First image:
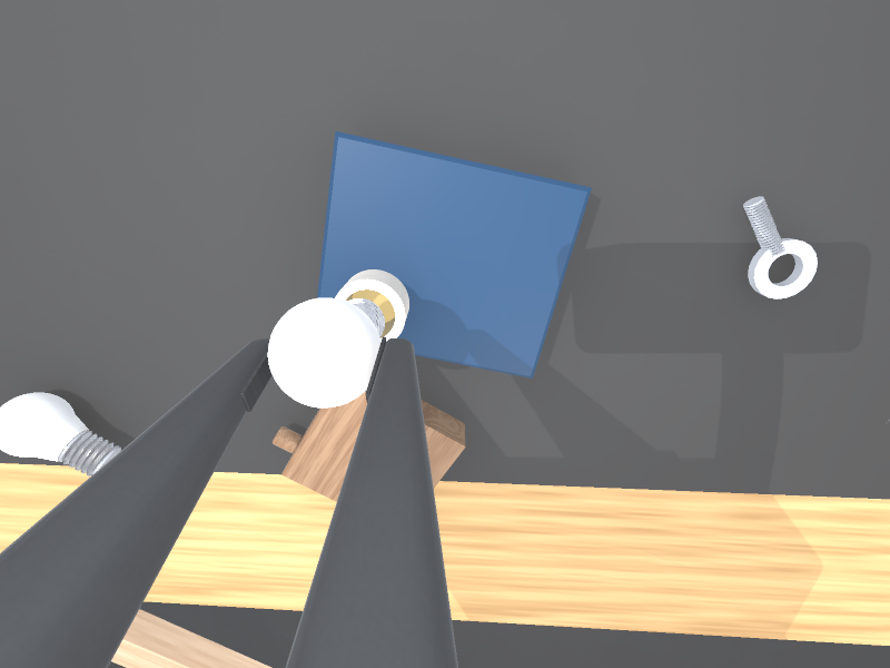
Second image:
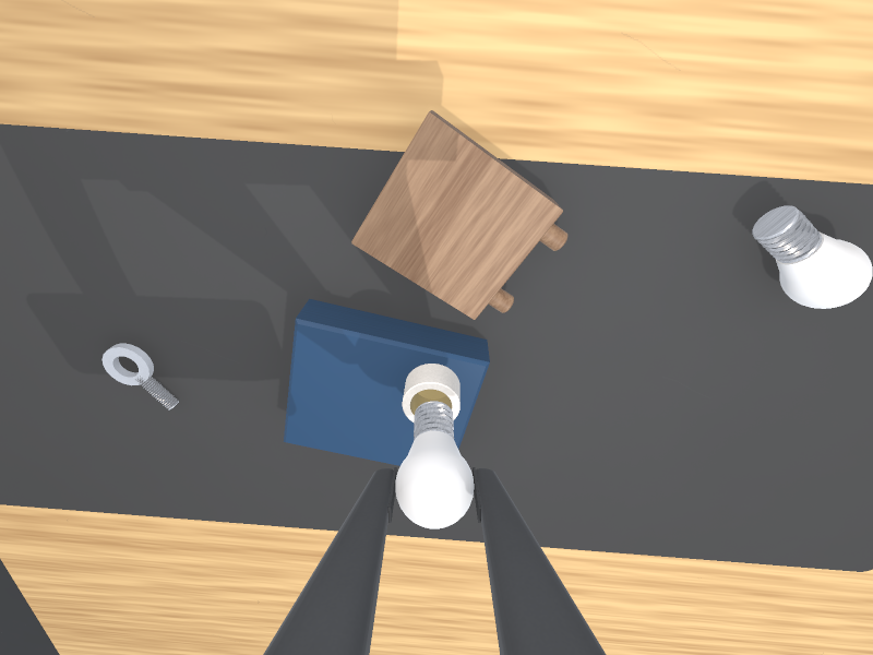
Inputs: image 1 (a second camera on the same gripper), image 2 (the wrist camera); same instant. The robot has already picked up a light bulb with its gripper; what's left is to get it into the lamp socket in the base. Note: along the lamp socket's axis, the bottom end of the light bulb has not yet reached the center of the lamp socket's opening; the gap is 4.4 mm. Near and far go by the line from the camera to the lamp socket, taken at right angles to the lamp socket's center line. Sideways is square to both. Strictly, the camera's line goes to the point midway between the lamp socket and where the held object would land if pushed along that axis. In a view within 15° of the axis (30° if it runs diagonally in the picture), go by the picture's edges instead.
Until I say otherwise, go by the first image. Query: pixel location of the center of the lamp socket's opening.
(368, 315)
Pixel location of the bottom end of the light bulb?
(361, 321)
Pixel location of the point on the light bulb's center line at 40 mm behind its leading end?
(307, 369)
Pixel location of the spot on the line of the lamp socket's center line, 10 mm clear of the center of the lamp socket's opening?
(361, 327)
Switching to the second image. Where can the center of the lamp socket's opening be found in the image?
(431, 406)
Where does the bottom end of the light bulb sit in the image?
(433, 413)
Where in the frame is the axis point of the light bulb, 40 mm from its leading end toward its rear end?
(435, 519)
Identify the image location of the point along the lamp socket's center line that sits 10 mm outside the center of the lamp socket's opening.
(429, 424)
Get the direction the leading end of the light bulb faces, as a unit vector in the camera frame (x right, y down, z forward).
[-0.01, -0.57, 0.82]
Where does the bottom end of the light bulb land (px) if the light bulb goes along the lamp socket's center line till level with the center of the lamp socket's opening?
(434, 405)
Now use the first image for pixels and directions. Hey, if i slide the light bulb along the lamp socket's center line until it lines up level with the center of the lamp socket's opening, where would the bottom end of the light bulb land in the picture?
(364, 316)
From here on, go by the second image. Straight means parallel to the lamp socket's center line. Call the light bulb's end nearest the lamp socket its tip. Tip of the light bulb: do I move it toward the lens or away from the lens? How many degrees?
Away from the lens, 6°
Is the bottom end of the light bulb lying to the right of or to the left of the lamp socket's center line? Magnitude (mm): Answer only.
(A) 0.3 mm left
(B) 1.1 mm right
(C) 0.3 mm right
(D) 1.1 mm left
B
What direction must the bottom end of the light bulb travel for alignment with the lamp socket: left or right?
Left
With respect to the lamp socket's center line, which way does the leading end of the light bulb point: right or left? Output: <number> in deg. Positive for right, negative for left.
-4
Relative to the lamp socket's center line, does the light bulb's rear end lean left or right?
Right
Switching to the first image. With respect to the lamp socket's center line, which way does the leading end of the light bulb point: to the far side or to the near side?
Far side
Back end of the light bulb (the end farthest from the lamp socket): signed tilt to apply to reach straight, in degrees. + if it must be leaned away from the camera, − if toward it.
4°
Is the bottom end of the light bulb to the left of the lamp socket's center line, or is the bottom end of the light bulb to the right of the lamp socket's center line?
Left
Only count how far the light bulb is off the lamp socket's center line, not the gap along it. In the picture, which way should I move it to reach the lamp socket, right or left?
right
